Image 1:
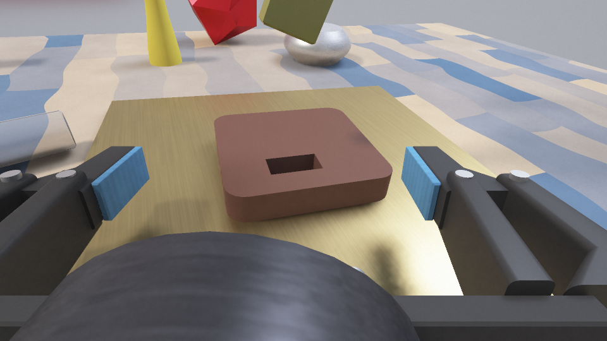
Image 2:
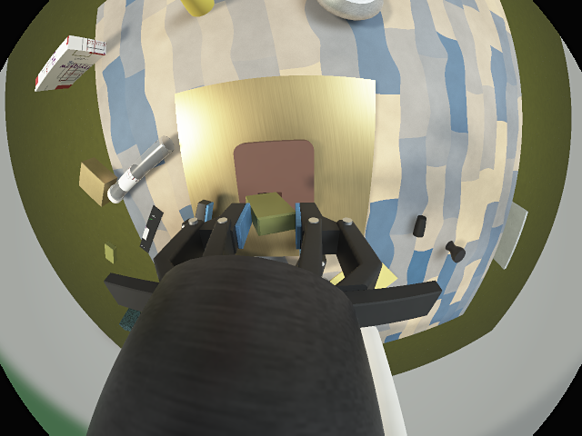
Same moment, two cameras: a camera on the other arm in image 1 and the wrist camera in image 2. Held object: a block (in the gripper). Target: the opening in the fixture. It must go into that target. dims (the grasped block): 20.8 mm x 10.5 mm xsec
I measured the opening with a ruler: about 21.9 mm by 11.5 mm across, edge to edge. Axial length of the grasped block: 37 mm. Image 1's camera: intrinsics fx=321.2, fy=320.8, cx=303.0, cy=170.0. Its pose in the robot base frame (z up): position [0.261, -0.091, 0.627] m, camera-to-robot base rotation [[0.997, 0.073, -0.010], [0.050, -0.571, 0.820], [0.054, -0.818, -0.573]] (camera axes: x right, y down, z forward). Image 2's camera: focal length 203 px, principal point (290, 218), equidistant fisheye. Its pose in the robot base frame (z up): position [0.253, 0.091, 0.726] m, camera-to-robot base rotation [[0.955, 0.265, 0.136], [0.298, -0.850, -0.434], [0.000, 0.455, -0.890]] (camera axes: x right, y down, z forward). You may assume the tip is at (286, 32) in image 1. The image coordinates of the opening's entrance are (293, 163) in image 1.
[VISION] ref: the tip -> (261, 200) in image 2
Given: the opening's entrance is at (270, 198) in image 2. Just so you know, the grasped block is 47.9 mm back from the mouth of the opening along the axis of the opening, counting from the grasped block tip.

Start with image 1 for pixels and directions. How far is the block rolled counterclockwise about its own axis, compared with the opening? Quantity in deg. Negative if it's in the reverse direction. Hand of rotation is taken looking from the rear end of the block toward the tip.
-2
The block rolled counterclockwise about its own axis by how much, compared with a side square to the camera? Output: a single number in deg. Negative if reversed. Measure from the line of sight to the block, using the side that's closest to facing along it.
15
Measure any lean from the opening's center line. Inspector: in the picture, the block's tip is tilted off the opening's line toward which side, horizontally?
Left
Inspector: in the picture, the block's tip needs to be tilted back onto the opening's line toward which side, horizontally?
Right
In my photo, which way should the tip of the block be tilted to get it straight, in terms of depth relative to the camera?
Away from the camera
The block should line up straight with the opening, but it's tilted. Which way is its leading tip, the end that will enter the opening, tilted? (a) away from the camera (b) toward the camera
b
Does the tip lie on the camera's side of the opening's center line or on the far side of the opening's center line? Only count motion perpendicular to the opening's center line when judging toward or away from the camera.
Far side
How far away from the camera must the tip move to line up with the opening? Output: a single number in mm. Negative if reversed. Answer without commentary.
-16.4
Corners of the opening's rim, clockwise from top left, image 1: (265, 159), (314, 153), (323, 168), (271, 174)
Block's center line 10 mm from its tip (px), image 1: (296, 4)
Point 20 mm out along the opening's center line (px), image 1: (295, 120)
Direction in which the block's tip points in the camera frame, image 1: [-0.39, 0.81, 0.43]
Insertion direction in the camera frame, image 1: [-0.05, 0.82, 0.57]
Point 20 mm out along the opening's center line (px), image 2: (267, 207)
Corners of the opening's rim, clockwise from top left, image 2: (257, 193), (281, 192), (282, 203), (259, 204)
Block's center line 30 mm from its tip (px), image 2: (274, 219)
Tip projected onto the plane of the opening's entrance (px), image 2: (268, 180)
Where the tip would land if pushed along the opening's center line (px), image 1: (283, 143)
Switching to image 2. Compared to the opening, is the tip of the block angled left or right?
Left.
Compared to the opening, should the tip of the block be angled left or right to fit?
Right.
